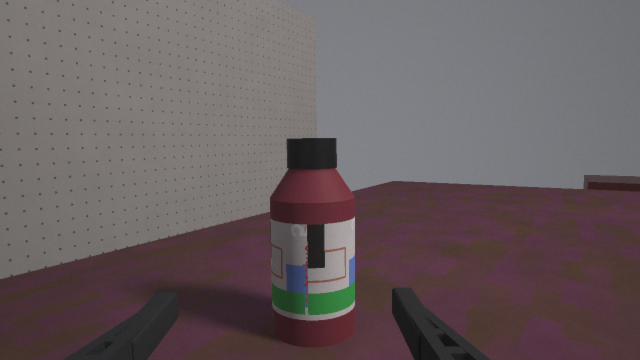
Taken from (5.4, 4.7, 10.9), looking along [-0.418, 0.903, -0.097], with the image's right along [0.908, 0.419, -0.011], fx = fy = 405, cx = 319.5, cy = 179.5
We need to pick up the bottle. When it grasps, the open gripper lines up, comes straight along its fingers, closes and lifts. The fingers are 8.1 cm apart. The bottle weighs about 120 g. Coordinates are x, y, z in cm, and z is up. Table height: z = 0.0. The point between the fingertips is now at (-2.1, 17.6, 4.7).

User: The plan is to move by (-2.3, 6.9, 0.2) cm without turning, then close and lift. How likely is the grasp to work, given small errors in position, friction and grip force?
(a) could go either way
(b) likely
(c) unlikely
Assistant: b

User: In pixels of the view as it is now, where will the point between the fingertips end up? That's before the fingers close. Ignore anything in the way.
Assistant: (311, 247)

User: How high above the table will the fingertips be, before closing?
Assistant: 4.9 cm

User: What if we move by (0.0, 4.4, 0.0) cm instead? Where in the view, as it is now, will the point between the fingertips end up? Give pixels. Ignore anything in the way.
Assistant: (331, 269)

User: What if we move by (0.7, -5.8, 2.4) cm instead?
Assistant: (188, 300)

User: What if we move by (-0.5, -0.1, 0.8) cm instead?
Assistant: (272, 282)

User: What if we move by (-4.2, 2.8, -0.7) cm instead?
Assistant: (238, 283)
